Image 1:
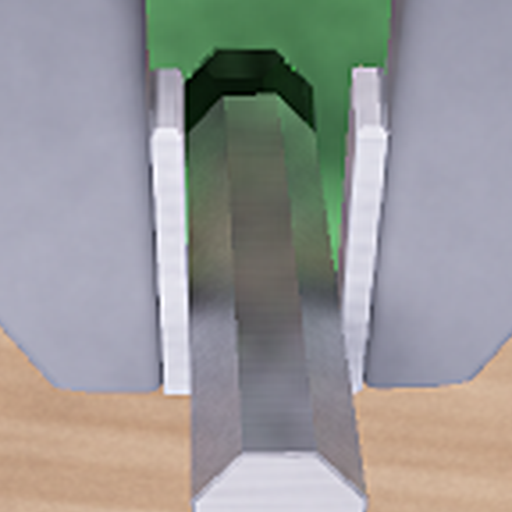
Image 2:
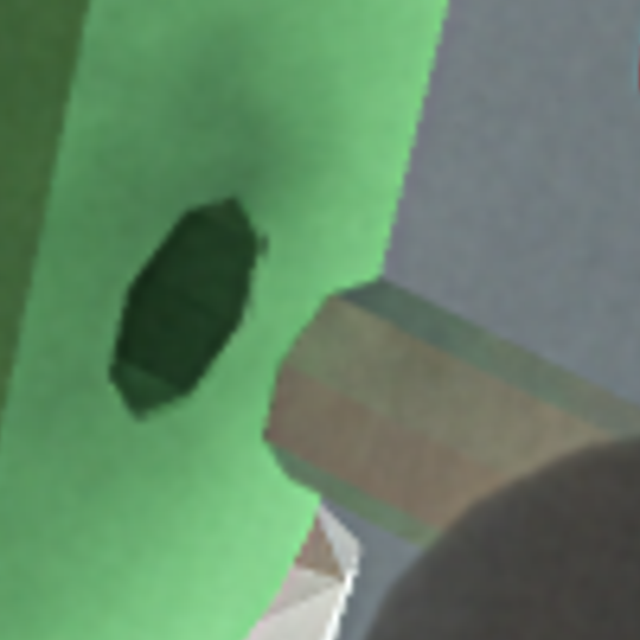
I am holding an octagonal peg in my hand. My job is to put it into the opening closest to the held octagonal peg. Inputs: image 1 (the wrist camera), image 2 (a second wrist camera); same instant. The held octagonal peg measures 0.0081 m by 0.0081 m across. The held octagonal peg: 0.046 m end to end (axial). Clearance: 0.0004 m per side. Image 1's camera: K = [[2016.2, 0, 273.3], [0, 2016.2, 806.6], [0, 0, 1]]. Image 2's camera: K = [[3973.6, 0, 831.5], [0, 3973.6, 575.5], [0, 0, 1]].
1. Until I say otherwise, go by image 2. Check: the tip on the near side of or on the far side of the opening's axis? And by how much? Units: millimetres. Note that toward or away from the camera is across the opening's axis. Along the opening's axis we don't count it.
near side, 0.2 mm
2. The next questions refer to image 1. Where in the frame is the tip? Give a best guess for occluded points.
(251, 157)
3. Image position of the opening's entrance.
(245, 119)
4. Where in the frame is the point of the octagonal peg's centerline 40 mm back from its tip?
(274, 466)
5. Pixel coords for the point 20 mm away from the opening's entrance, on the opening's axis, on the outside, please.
(254, 242)
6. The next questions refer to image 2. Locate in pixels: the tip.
(328, 375)
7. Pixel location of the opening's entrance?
(190, 308)
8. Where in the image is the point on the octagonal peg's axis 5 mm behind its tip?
(430, 427)
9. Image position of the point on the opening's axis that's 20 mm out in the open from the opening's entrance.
(600, 517)
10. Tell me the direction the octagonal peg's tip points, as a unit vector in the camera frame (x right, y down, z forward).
[-0.84, -0.43, 0.33]
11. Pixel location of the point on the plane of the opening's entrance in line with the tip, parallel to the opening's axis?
(189, 304)
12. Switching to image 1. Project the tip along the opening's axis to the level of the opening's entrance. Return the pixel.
(248, 118)
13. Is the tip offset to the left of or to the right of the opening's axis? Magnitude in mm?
right, 0.2 mm
